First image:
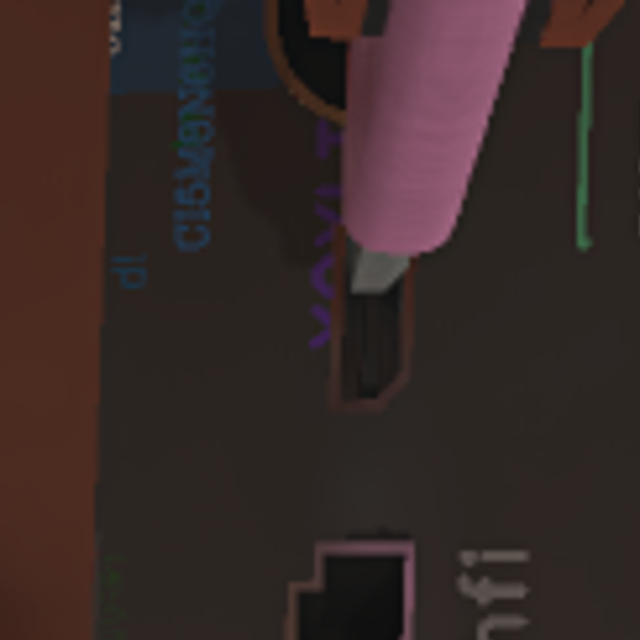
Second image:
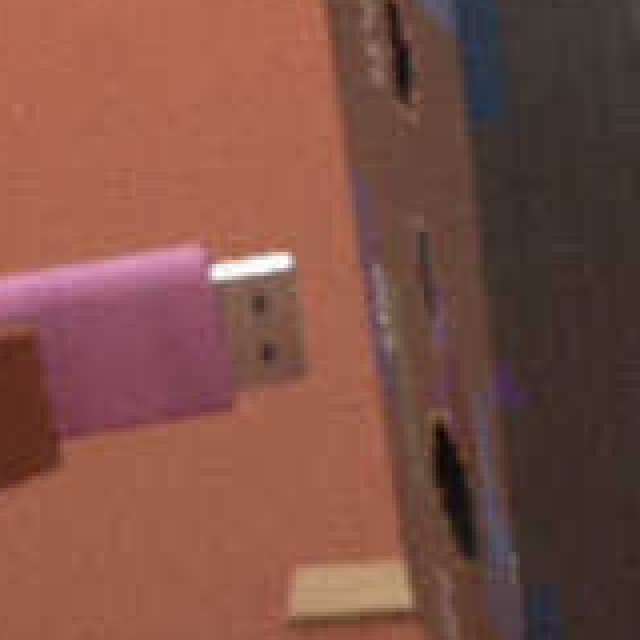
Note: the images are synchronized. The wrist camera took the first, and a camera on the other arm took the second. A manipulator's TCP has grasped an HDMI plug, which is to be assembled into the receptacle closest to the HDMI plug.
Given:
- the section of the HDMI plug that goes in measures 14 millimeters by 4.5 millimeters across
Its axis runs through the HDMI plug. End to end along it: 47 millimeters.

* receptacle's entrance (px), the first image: (372, 316)
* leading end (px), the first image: (382, 206)
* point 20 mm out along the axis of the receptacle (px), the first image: (384, 171)
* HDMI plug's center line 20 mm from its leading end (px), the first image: (427, 34)
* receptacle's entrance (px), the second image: (427, 286)
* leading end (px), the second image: (298, 315)
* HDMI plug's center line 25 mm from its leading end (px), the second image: (81, 352)
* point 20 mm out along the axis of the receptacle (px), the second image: (261, 323)
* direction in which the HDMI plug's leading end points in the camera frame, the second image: [0.97, -0.20, 0.13]
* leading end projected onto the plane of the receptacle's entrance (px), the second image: (427, 286)
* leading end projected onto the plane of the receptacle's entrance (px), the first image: (372, 317)

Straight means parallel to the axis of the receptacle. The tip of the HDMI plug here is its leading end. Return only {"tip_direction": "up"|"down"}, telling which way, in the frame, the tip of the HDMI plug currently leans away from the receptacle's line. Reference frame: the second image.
{"tip_direction": "down"}

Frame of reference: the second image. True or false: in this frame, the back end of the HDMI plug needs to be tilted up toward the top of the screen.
False

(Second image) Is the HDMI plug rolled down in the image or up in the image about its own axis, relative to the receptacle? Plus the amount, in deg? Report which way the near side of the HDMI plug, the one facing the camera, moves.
0°

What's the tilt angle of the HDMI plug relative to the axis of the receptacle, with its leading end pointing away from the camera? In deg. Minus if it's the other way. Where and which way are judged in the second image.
-6

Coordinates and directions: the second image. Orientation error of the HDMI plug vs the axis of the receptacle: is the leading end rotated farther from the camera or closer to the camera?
closer
